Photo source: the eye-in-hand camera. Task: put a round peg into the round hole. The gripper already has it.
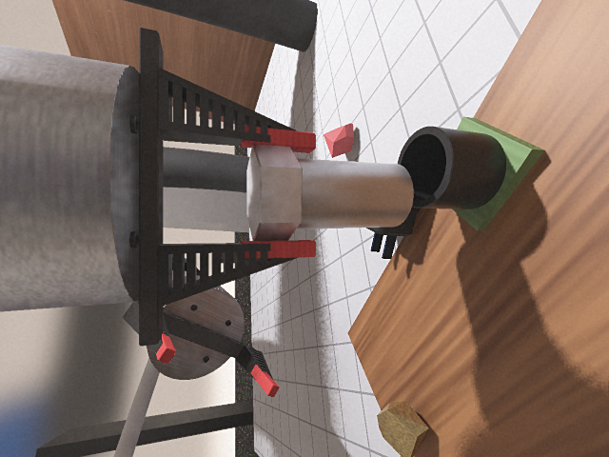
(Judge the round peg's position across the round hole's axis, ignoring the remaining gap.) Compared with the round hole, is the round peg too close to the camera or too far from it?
Too far
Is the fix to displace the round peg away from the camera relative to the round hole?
No
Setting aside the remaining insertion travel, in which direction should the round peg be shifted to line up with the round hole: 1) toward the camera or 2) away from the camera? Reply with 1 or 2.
1
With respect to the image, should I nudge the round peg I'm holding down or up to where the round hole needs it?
up
